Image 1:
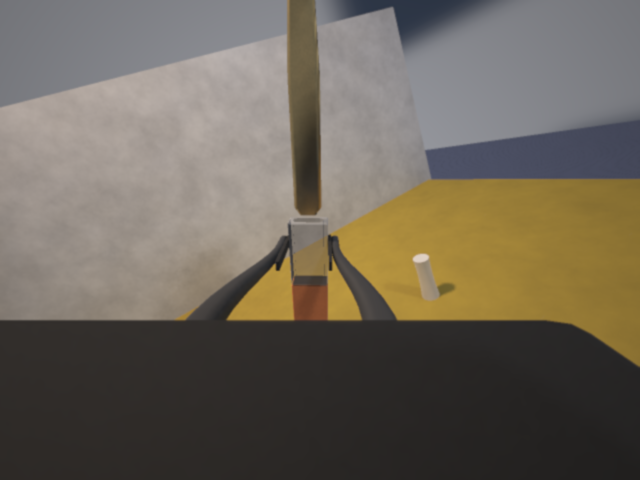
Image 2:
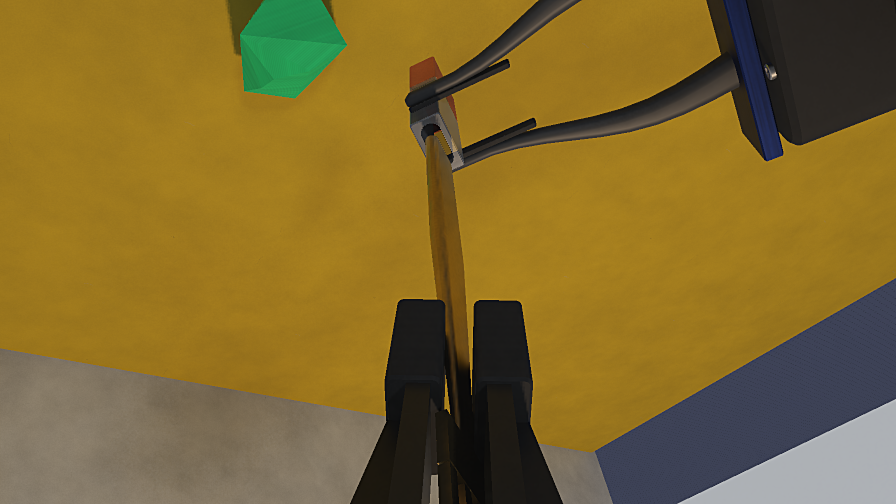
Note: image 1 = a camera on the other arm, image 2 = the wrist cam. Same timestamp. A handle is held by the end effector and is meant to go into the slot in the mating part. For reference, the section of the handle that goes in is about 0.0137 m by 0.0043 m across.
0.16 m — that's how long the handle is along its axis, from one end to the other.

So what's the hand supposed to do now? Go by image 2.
It's lined up and straight, so guide it straight in.
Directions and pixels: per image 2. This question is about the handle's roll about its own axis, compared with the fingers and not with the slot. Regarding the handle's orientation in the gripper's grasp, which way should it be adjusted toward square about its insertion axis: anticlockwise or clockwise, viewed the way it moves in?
Clockwise
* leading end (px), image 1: [308, 214]
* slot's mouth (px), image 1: [308, 220]
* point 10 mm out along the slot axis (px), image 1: [307, 201]
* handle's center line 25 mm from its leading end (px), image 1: [306, 164]
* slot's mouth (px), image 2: [437, 145]
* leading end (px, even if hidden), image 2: [438, 149]
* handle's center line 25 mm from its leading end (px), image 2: [441, 184]
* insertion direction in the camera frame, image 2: [-0.05, -0.53, 0.85]
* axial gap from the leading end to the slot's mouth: 2.9 mm
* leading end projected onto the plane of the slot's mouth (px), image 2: [437, 145]
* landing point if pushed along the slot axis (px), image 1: [308, 220]
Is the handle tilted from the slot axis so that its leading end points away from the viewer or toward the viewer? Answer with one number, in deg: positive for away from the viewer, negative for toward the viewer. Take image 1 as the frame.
0
